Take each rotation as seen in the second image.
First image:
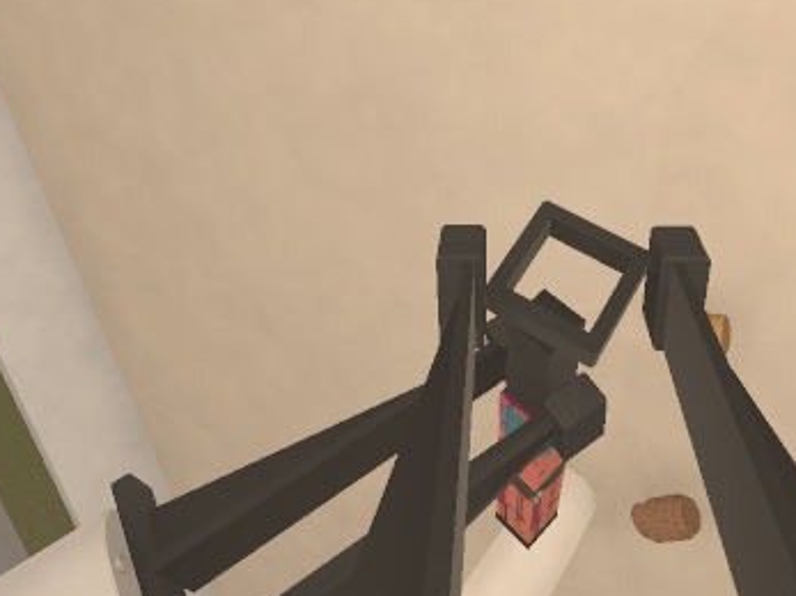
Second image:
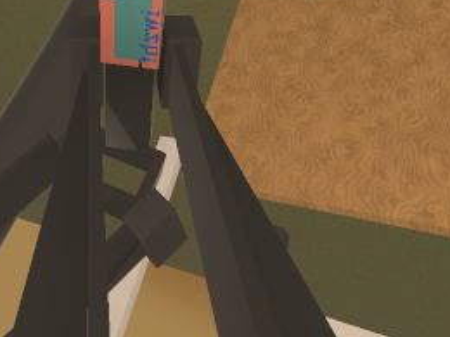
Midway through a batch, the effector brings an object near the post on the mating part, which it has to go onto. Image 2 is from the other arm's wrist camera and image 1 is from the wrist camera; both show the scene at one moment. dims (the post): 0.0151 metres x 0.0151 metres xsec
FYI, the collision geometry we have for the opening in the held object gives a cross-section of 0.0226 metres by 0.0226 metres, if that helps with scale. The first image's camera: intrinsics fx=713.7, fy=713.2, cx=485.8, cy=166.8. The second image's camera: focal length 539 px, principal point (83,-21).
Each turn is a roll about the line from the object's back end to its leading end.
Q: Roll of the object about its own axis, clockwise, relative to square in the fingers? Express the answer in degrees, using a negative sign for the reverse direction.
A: -31.0
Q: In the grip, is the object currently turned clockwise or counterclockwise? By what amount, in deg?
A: Counterclockwise, 31.0°
